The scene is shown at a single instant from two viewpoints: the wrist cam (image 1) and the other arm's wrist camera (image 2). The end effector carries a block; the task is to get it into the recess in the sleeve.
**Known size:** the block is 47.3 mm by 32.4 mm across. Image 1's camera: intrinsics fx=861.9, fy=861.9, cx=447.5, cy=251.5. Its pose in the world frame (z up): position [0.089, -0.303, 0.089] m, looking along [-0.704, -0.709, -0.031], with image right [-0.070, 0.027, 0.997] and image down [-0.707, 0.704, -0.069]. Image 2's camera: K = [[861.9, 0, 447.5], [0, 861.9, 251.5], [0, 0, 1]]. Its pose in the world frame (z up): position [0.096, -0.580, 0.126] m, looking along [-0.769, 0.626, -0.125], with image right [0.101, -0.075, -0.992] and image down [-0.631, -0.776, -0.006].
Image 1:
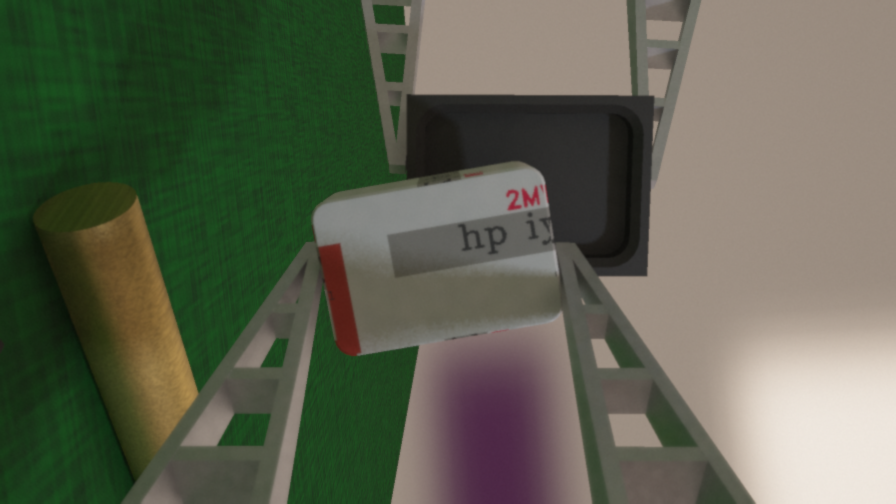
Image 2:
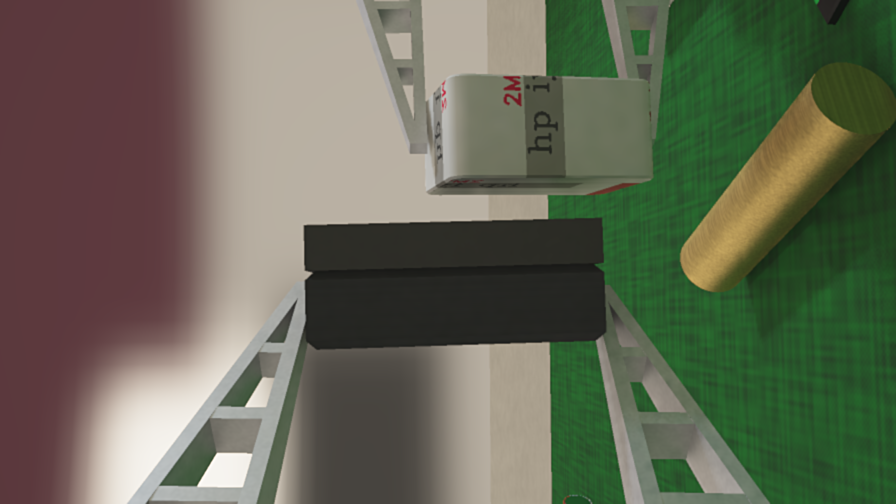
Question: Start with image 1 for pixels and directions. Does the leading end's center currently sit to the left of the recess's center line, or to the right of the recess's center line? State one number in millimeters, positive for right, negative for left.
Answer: -21.3
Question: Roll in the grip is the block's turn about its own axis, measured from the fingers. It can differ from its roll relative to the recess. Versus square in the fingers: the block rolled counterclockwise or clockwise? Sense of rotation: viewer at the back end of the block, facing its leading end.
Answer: counterclockwise
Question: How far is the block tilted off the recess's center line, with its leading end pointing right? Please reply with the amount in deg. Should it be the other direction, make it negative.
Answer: 0
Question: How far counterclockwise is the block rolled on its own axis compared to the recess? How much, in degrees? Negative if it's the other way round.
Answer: 10
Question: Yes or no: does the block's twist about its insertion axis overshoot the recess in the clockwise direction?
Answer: No
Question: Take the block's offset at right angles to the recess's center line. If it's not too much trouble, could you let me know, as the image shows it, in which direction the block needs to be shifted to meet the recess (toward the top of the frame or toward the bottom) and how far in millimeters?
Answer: Toward the top of the frame, 12.8 mm
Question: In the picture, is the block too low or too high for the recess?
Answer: It's too low in the picture.
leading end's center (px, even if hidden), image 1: (438, 246)
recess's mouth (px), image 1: (528, 186)
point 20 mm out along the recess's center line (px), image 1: (538, 193)
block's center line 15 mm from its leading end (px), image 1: (438, 257)
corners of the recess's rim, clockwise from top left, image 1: (424, 112), (636, 113), (630, 259), (424, 258)
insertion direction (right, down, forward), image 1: [-0.01, -0.15, 0.99]
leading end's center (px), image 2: (535, 187)
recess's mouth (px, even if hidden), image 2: (448, 229)
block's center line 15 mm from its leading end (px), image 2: (533, 123)
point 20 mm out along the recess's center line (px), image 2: (446, 138)
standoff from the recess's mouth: 10.4 mm
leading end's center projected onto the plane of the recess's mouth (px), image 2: (536, 231)
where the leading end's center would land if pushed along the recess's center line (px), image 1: (438, 240)
